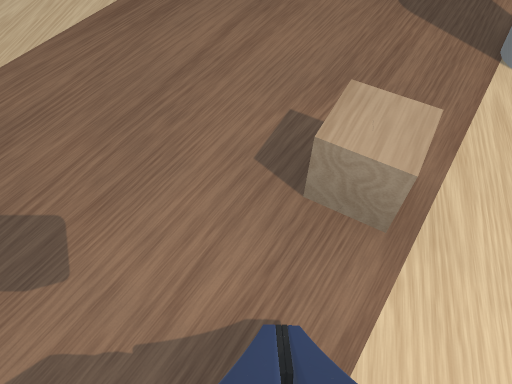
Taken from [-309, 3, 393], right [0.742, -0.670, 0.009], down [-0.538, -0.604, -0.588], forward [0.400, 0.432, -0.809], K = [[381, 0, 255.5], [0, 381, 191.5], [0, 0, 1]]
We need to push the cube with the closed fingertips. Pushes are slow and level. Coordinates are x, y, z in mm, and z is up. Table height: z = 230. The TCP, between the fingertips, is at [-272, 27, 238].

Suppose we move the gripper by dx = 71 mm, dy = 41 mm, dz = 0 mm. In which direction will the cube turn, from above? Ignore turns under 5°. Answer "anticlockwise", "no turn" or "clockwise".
clockwise
